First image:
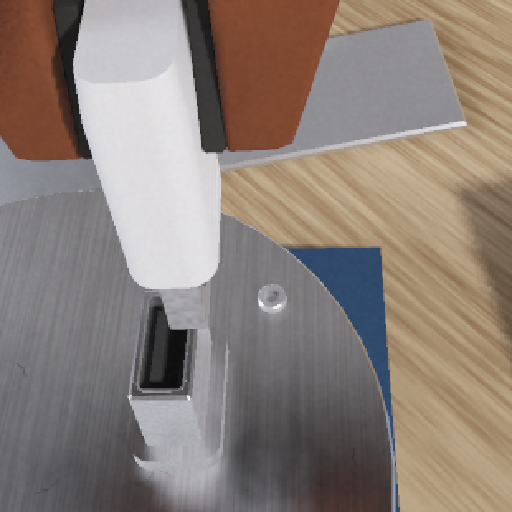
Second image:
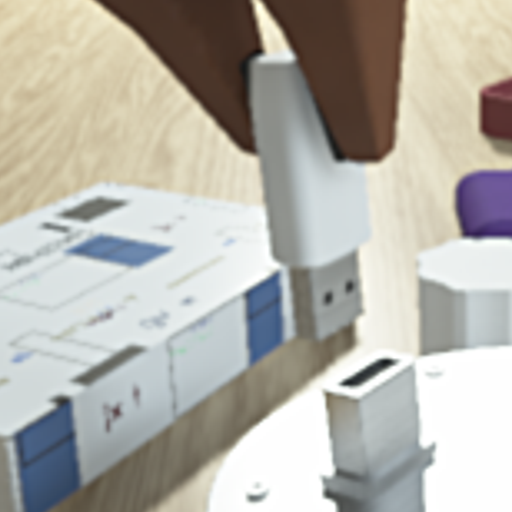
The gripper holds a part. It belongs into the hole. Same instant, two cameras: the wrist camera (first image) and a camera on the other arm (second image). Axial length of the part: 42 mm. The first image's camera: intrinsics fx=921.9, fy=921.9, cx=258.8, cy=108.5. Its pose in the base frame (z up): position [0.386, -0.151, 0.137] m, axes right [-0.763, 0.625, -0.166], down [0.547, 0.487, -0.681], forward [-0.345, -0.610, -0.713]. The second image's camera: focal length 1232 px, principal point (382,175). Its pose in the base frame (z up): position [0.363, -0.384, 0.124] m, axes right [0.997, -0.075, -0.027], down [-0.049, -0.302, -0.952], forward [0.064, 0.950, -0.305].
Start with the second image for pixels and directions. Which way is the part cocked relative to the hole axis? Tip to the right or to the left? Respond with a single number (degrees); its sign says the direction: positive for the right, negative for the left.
0
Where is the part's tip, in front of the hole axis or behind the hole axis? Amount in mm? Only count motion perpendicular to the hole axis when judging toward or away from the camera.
Behind, 0.5 mm
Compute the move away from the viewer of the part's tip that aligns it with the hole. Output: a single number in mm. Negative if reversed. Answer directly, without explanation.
-0.5
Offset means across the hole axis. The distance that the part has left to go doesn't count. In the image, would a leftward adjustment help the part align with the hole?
No
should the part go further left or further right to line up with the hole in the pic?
further right
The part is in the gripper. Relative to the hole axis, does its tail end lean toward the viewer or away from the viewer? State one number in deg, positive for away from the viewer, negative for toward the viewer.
0
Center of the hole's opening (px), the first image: (165,341)
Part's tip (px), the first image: (192,284)
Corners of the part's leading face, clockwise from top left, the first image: (176,243), (212,242), (209,329), (169,330)
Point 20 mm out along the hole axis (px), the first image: (137,247)
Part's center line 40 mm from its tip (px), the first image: (133,36)
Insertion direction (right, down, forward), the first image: [0.08, 0.69, 0.72]
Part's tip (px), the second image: (331,326)
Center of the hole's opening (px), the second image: (369,372)
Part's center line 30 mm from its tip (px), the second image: (309,133)
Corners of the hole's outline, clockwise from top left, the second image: (330,385), (380,354), (407,360), (357,392)
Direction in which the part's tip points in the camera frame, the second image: [0.09, 0.97, 0.24]
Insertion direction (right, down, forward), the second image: [0.10, 0.96, 0.25]
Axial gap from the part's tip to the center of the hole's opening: 8.1 mm
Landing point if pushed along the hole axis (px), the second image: (336,375)
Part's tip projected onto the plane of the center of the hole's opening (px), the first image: (200,320)
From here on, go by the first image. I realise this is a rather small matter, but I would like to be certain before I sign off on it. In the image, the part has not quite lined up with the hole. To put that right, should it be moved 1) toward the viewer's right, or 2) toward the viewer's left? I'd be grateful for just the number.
2
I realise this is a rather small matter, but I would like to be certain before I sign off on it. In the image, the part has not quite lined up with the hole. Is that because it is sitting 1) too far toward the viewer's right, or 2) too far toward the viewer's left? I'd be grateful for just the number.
1
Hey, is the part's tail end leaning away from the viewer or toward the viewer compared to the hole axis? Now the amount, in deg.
Toward, 1°
